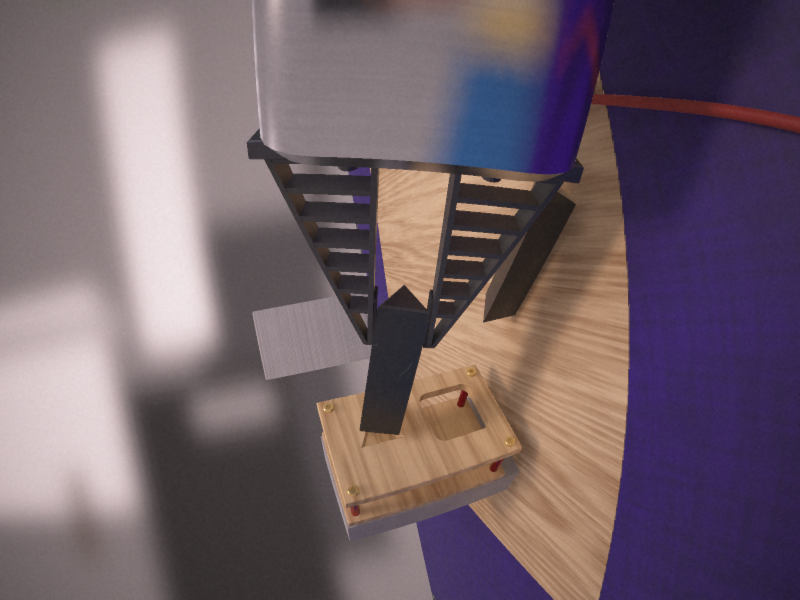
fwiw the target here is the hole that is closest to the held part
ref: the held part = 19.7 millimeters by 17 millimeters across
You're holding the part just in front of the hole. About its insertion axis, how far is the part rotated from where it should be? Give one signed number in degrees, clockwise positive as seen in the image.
+20°
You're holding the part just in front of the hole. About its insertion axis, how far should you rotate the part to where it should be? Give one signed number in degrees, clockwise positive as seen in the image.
-20°
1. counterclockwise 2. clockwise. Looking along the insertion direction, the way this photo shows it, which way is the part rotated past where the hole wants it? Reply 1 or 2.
2
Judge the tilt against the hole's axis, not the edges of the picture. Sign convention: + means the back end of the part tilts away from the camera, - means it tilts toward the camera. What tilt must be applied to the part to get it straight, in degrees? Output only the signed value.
-7
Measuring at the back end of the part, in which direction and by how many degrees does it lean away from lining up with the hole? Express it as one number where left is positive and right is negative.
-5°
